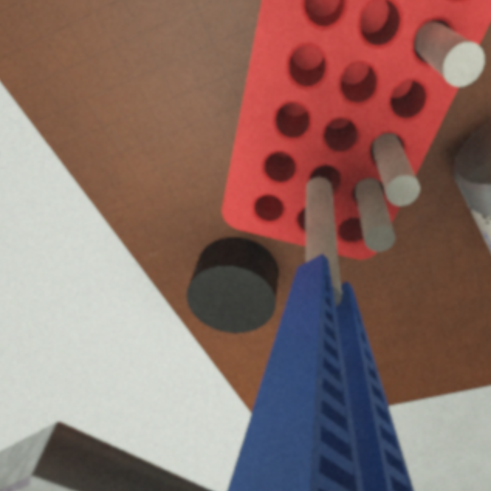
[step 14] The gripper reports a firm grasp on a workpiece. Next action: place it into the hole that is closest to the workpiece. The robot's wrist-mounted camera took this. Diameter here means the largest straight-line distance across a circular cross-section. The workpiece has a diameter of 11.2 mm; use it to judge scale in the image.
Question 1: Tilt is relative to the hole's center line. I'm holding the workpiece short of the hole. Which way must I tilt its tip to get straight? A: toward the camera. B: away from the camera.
B

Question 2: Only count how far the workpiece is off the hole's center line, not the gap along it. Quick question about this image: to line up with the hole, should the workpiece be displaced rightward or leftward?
It should be displaced rightward.

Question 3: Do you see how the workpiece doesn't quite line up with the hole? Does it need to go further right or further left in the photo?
It needs to go further right.

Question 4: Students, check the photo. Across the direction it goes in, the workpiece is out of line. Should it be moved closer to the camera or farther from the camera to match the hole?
Closer

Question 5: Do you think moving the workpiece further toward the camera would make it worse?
No
